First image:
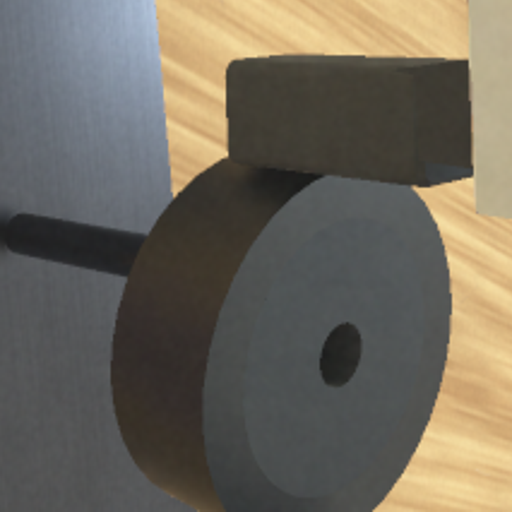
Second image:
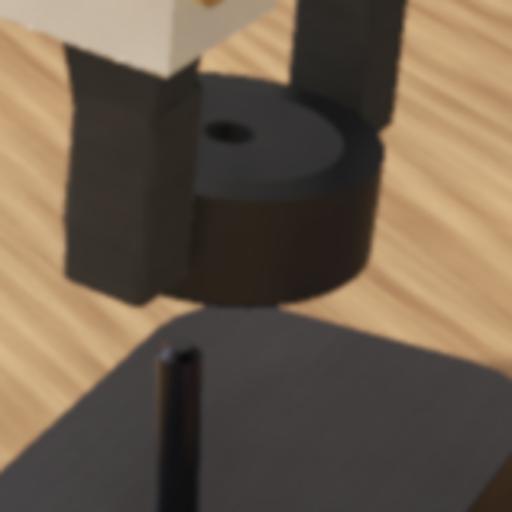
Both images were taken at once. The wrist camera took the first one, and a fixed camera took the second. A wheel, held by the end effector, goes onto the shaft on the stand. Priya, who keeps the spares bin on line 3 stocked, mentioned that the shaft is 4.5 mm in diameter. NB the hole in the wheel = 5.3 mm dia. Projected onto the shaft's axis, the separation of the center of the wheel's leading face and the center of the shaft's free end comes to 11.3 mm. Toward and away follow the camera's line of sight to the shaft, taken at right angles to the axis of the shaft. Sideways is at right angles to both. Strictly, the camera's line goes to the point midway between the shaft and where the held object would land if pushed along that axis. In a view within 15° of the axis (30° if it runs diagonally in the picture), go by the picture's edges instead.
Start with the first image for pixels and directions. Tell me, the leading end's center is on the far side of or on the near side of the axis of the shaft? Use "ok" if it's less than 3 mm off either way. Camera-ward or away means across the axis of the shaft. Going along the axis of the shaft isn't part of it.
ok

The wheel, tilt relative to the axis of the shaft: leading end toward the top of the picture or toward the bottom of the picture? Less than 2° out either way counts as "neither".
up

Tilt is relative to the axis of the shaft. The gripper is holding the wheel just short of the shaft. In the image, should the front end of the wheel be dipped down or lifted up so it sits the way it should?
down
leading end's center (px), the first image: (242, 318)
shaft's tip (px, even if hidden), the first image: (170, 262)
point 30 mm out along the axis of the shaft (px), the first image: (430, 312)
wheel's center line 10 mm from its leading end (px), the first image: (326, 349)
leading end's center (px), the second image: (216, 239)
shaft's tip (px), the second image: (180, 344)
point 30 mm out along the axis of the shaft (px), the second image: (184, 73)
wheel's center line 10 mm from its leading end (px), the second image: (226, 147)
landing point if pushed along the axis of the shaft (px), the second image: (213, 337)
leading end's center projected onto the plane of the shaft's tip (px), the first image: (156, 299)

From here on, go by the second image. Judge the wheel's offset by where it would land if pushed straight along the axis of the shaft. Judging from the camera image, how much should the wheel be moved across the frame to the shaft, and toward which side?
3.4 mm toward the left

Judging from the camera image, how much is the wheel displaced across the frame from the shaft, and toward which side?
3.4 mm toward the right
